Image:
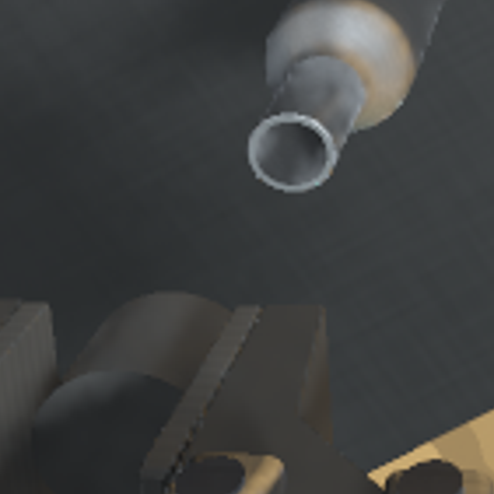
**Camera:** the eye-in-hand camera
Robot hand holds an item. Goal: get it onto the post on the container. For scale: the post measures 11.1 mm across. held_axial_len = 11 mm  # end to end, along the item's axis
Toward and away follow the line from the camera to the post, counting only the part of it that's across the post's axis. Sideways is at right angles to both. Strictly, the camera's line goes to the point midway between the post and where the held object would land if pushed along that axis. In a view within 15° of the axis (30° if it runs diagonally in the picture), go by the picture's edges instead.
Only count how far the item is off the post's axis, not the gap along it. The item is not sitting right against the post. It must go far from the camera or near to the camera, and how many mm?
Far from the camera, by 0.8 mm.
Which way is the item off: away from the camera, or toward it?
toward
